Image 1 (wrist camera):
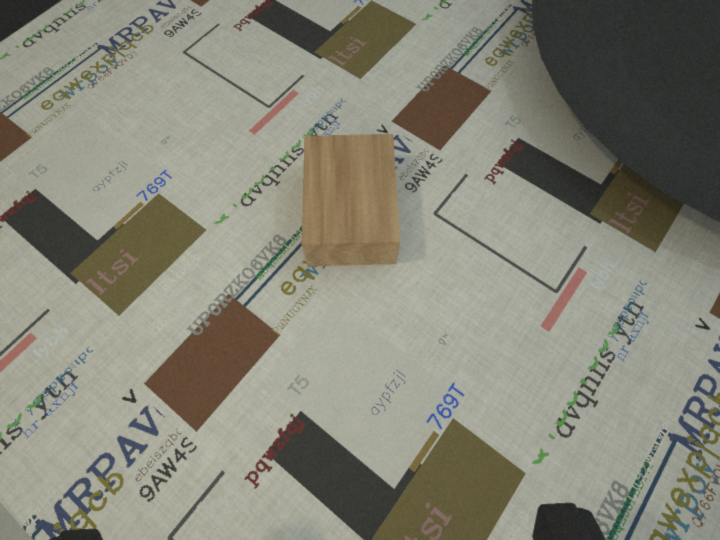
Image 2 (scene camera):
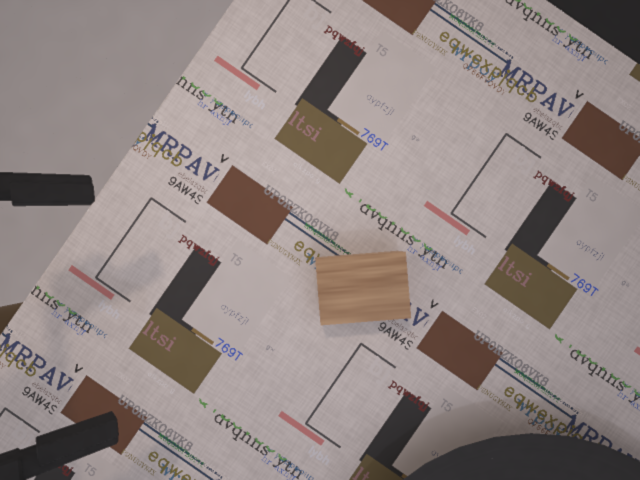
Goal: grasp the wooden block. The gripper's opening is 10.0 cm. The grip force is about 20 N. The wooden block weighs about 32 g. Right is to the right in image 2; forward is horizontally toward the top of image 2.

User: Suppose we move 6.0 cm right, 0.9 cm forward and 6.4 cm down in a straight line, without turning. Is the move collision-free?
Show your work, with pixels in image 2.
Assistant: Path of the gripper's tip: (104, 308) to (254, 276)
Height above the table: 7.4 cm to 1.0 cm
Nothing is in the way.
Answer: Yes
